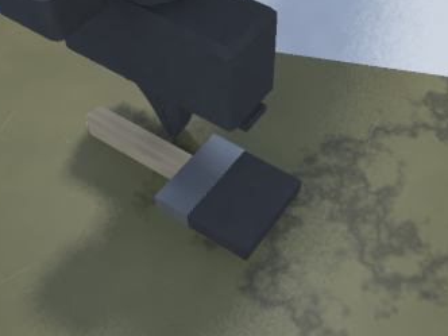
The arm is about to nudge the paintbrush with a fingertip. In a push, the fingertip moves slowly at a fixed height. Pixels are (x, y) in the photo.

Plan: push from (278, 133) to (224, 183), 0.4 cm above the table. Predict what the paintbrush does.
It slides, and turns clockwise by about 15° (seen from above).
